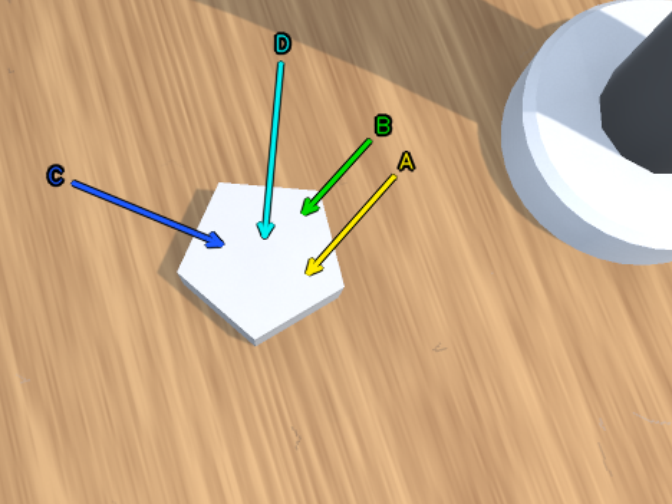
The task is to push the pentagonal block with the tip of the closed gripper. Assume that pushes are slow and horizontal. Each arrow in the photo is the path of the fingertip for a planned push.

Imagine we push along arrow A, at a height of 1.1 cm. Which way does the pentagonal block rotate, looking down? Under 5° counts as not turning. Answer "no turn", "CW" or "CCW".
CW
